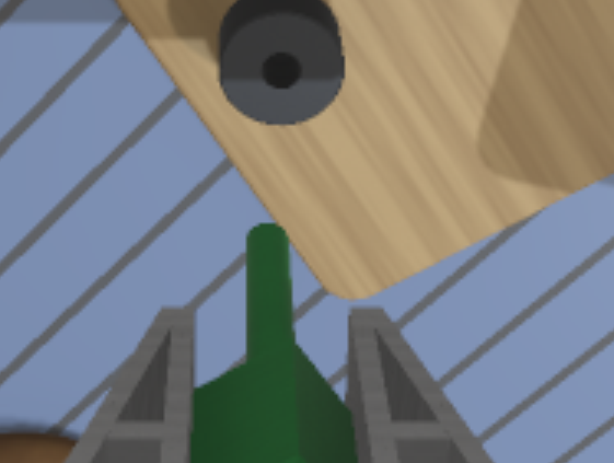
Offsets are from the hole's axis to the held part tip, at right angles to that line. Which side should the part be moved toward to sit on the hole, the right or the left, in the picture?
right

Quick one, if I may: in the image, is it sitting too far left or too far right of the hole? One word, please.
left

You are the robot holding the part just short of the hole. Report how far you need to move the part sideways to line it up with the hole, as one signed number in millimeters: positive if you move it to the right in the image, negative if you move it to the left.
+2.8 mm

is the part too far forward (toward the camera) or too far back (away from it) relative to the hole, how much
too far back, 2.0 mm
